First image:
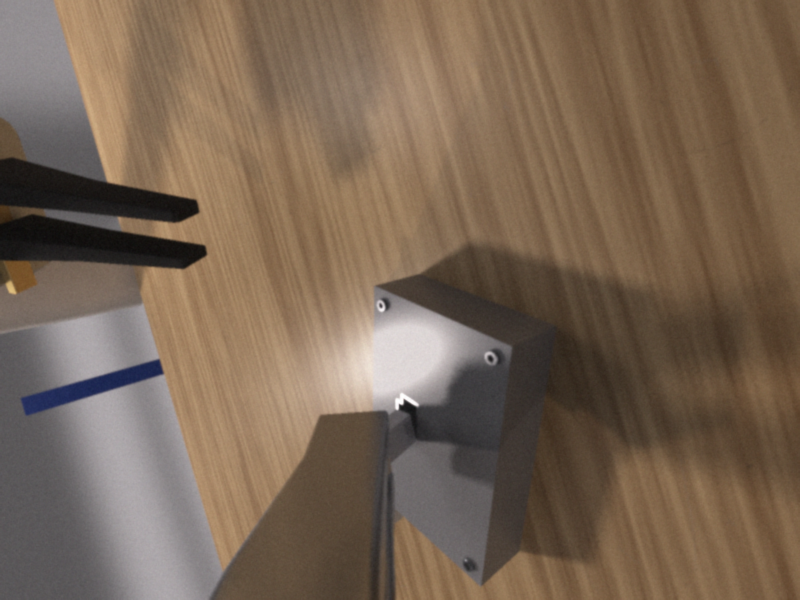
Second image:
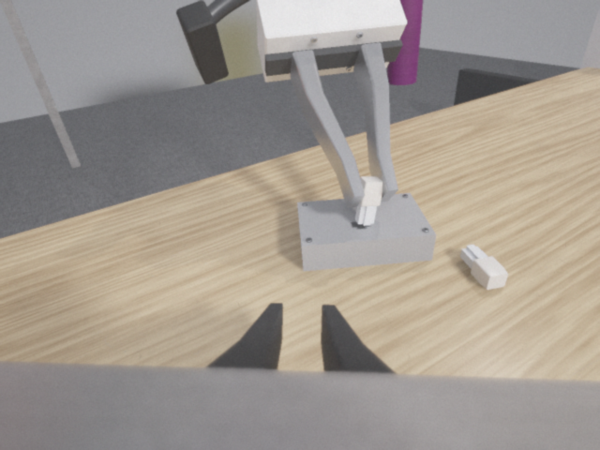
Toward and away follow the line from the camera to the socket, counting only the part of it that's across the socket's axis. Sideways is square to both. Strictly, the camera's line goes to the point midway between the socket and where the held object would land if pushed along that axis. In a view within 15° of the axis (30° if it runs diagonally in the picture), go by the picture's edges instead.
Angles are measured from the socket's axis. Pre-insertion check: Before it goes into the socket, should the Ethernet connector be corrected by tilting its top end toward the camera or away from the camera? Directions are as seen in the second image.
Its top end should be tilted 7° toward the camera.
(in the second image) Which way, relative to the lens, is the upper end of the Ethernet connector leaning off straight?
Away from the lens
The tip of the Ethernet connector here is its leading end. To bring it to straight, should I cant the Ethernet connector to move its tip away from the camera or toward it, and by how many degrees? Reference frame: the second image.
Tip away from the camera, 7°
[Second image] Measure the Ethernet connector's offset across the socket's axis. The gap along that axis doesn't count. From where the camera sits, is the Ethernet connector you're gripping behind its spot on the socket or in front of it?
Behind
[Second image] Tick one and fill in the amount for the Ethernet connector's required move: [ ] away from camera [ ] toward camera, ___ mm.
Toward camera, 1 mm
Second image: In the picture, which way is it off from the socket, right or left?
right
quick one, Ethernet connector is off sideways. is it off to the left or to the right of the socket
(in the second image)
to the right
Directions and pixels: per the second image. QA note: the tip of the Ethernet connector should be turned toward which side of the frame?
Right
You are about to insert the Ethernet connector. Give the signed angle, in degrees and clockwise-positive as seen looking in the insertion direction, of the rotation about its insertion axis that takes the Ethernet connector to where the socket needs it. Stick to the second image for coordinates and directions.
+9°
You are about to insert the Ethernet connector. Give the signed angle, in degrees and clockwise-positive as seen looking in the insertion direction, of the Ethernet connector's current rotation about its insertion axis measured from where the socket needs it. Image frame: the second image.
-9°
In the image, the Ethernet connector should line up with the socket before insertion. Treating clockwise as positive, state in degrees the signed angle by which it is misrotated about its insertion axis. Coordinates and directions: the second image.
-9°
